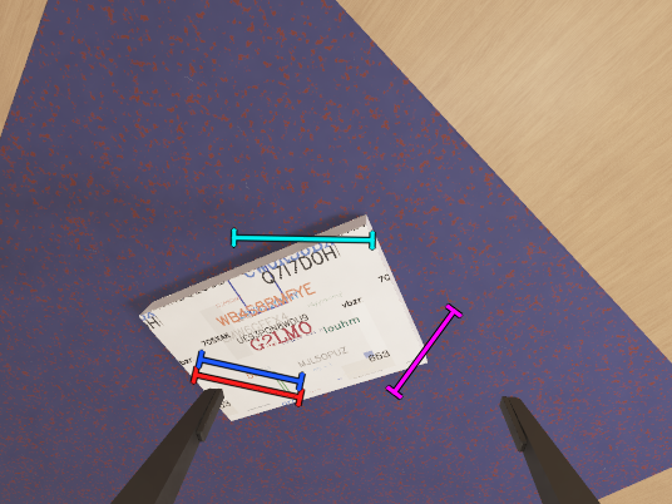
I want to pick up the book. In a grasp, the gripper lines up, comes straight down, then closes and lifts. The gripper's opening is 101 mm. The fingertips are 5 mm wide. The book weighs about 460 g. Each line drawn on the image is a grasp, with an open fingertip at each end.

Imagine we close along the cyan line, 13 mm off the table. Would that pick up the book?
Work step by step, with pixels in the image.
Open fingertips: [233, 237] and [372, 240]
Way in: a finger hits the book at [373, 242].
Answer: No
